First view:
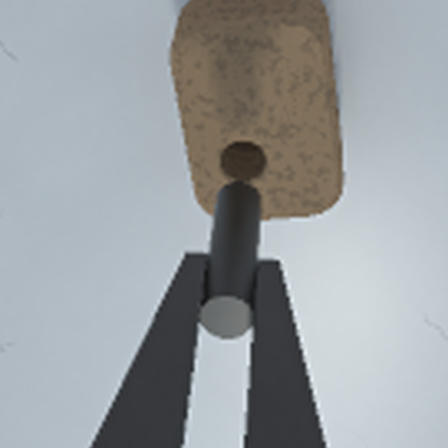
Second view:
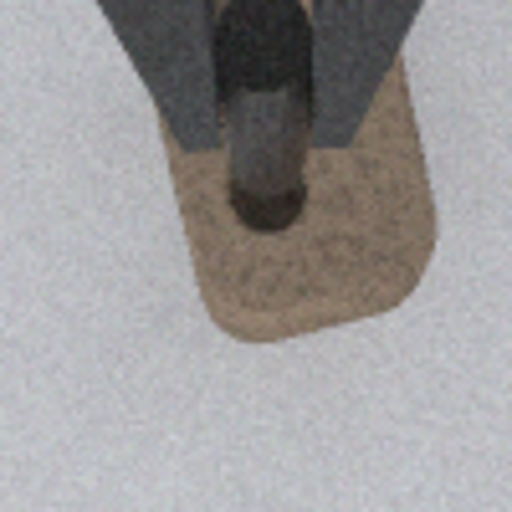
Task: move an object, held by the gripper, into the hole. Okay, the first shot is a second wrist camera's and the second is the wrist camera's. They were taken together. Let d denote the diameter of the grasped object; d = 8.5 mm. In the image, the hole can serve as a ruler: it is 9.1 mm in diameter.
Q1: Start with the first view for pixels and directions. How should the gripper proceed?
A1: It's lined up and straight, so slide it straight in.
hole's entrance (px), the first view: (243, 162)
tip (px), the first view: (239, 201)
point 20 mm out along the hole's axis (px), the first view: (237, 222)
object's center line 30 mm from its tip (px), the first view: (228, 304)
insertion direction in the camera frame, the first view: [0.01, -0.51, 0.86]
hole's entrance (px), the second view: (268, 190)
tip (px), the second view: (267, 155)
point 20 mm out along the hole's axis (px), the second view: (267, 139)
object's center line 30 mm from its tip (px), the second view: (264, 54)
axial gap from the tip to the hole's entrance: 1.36 cm
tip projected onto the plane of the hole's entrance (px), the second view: (268, 188)
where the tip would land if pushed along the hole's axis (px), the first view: (243, 161)
